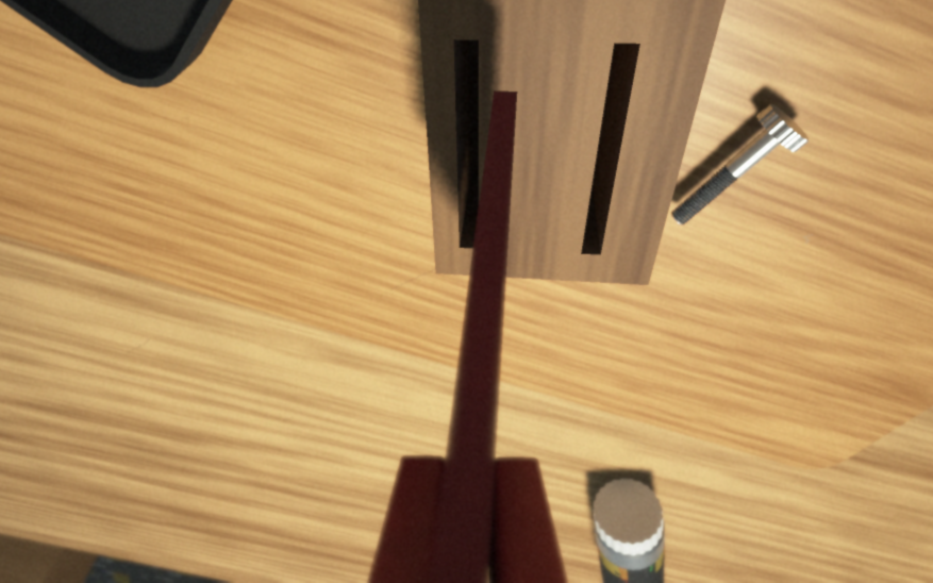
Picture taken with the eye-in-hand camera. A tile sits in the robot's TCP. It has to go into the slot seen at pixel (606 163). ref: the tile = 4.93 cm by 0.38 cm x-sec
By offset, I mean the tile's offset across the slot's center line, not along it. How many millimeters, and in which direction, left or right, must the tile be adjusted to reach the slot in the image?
21.4 mm, right
